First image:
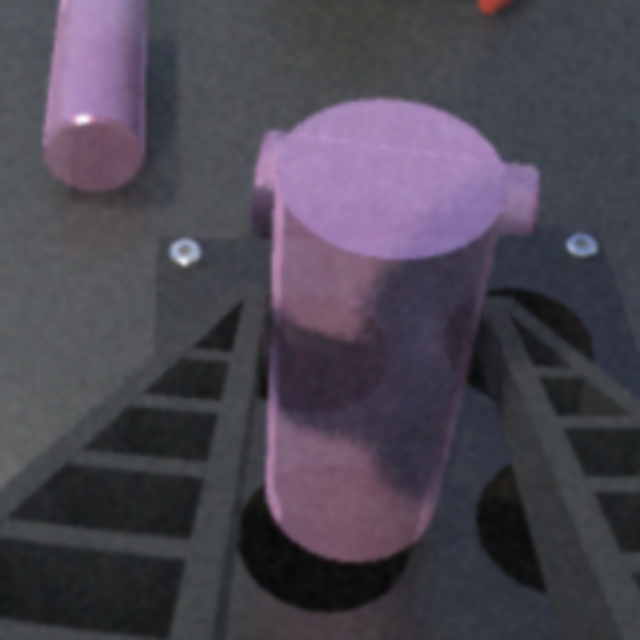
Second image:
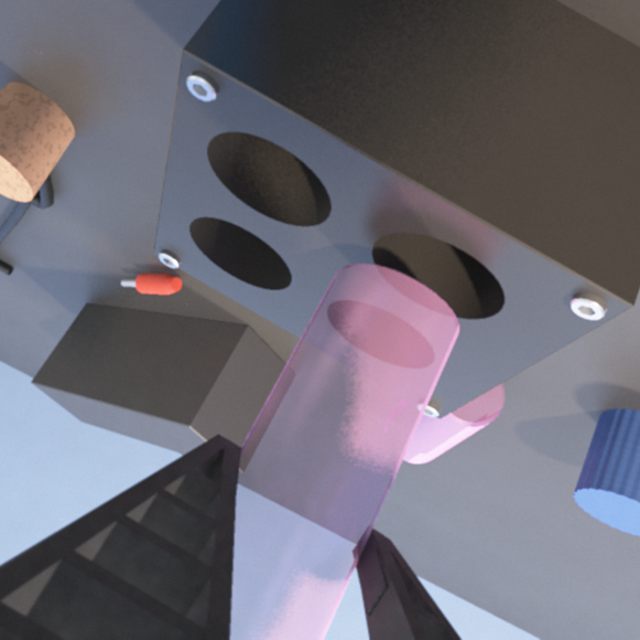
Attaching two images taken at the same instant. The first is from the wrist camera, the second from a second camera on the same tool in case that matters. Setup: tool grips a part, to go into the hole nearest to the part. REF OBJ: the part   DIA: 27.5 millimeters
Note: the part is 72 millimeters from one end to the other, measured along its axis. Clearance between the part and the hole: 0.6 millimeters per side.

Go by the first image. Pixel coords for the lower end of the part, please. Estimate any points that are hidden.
(351, 490)

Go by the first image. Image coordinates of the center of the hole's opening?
(324, 536)

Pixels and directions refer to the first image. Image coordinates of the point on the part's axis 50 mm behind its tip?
(377, 292)

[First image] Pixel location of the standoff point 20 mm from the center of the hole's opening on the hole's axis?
(331, 473)

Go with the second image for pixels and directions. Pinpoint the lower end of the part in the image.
(397, 301)

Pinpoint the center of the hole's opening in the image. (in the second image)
(436, 277)

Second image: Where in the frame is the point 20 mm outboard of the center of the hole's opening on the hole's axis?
(397, 360)

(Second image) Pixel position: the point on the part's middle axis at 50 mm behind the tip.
(284, 529)

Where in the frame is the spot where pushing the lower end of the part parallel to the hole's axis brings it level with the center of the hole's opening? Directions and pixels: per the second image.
(410, 275)

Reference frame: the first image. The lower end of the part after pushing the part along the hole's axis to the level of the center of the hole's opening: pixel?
(349, 511)

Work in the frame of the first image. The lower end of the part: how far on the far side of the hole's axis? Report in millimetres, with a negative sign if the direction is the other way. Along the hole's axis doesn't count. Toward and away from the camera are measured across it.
5.4

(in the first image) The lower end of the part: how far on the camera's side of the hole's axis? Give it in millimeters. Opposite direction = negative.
-5.4

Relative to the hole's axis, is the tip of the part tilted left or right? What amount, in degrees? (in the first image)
0°

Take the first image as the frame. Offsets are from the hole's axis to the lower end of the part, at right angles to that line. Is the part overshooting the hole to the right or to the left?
right

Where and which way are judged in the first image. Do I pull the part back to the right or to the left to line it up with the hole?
left

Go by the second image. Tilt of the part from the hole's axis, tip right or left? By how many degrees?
0°
